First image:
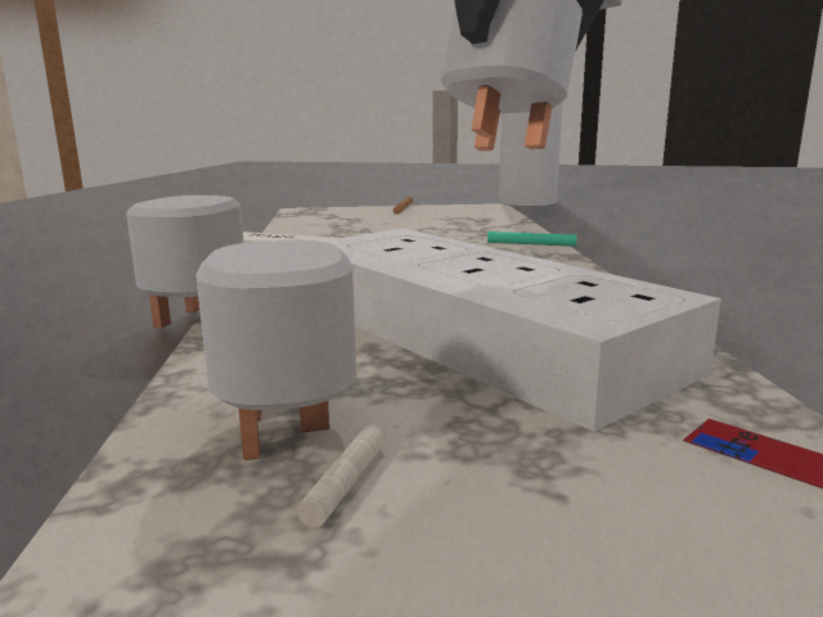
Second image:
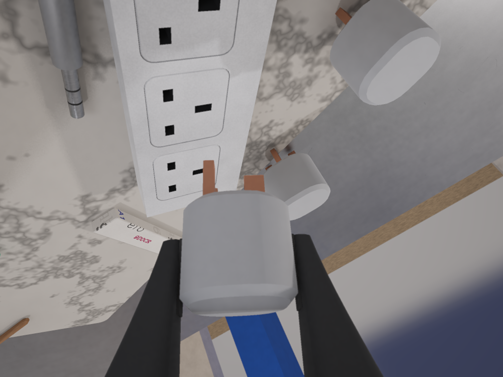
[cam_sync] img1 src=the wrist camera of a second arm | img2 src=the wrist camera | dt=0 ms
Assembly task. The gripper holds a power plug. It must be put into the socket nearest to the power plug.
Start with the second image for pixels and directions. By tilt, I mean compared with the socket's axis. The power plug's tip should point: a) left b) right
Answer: a

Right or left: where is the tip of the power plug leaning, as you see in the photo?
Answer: right

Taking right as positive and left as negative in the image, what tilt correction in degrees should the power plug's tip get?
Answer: -20.2°

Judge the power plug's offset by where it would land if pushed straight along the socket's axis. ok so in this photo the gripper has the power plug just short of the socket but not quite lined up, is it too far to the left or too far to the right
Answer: too far to the right

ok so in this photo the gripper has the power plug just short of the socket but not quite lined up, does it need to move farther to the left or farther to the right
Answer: farther to the left

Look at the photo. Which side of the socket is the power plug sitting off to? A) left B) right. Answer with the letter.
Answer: B

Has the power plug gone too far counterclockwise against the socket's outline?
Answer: Yes

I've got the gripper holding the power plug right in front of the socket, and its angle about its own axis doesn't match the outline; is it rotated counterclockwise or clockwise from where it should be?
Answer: It's rotated 9.2° counterclockwise from where it should be.

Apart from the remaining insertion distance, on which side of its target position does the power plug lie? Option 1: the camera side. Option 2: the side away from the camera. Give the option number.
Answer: 1

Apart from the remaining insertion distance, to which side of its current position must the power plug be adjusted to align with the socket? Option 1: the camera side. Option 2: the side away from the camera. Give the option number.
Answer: 2

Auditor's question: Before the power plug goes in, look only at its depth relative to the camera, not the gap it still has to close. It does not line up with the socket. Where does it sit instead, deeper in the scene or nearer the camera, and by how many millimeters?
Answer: Nearer the camera, 4.2 mm
